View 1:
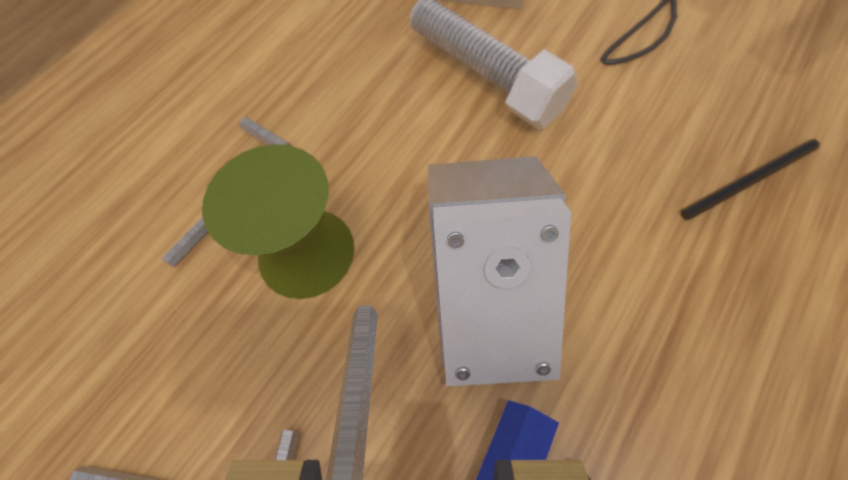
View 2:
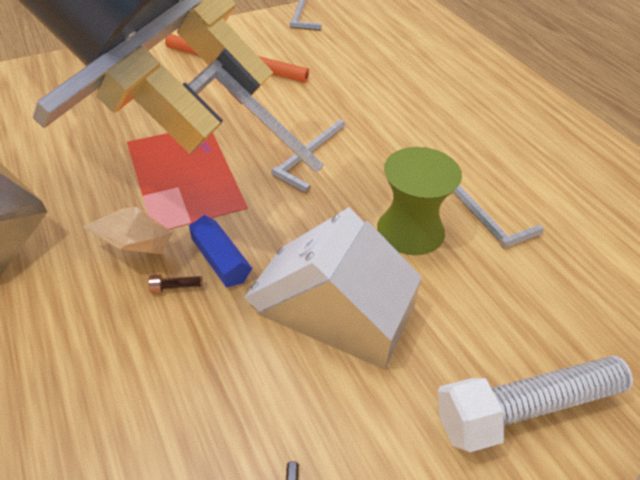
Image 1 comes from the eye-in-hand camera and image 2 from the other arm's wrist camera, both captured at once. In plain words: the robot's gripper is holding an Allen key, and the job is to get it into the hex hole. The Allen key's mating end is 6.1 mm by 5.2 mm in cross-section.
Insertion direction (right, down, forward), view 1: [0.00, -0.44, 0.90]
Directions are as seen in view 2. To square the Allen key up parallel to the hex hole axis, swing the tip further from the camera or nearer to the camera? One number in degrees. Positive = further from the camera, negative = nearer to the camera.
1
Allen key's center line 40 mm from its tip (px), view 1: (347, 456)
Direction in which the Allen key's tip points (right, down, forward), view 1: [-0.03, -0.48, 0.88]
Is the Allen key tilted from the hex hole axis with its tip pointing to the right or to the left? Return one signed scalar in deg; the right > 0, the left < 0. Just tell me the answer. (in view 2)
3
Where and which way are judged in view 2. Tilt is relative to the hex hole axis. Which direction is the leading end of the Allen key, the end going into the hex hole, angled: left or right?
right
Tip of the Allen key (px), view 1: (365, 313)
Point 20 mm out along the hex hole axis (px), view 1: (521, 311)
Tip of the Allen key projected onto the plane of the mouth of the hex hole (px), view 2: (343, 193)
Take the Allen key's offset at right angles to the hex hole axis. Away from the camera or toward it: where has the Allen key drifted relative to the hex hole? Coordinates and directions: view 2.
Away from it
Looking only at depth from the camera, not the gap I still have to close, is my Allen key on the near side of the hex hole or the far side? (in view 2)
It's on the far side.
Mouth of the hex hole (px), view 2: (307, 243)
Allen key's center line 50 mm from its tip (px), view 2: (241, 94)
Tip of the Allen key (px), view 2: (320, 168)
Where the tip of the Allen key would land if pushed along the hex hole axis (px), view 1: (372, 278)
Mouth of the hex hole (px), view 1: (507, 268)
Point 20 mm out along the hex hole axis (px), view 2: (275, 212)
